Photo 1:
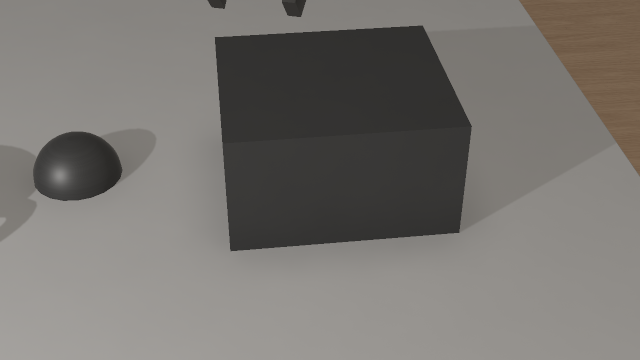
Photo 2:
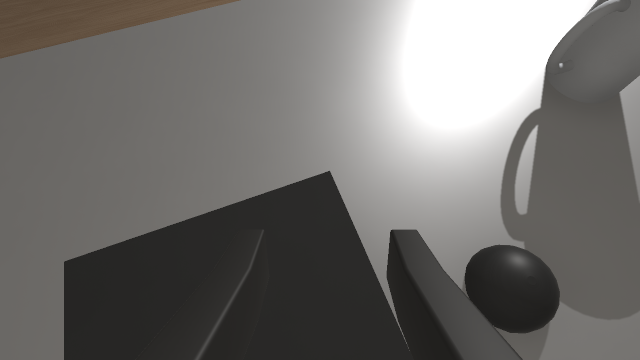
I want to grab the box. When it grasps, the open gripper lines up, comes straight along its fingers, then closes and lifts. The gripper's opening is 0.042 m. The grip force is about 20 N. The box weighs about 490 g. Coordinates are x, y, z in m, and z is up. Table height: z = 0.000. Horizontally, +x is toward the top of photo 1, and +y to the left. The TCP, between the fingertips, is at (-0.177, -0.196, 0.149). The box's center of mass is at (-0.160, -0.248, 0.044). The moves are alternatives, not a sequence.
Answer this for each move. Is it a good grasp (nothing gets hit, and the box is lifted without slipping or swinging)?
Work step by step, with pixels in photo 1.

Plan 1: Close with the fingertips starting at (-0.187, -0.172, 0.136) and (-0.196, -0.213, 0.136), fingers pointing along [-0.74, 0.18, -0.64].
Open fingertips: (214, 30) and (278, 38)
Their height above the table: 0.136 m
Way in: clear.
Between the pads: nothing. They close 0.054 m to the side of it.
Answer: No.

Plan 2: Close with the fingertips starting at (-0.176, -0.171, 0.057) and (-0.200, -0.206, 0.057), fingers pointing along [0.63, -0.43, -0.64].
Open fingertips: (222, 127) and (270, 146)
Their height above the table: 0.057 m
Way in: a finger hits the box at (222, 143).
Answer: No.
